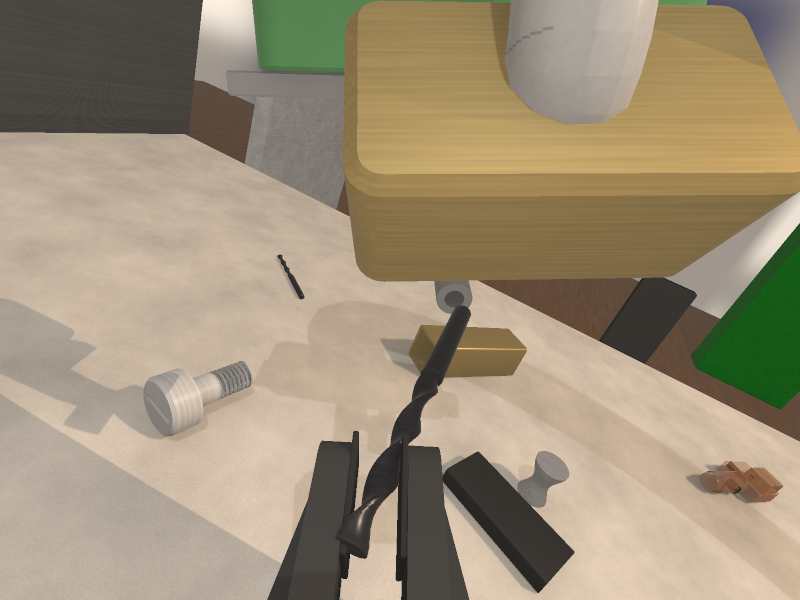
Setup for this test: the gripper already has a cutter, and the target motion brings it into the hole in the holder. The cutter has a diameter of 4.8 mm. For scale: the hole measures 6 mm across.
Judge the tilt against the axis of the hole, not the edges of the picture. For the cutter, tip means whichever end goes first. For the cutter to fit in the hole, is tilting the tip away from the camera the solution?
No
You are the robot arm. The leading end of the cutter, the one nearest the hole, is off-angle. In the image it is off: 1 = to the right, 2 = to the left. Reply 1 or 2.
1
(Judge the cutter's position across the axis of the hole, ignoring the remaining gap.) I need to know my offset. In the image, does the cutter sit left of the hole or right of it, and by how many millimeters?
Right of it, 1.6 mm
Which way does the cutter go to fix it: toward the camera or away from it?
Away from the camera, 5.3 mm.
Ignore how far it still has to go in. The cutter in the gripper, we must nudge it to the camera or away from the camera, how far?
Away from the camera, 5.3 mm.
